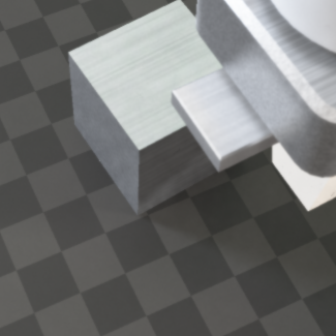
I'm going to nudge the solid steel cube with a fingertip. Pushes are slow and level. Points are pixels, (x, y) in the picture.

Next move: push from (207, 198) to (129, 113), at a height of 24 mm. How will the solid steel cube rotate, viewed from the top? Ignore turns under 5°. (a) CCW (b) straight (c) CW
c
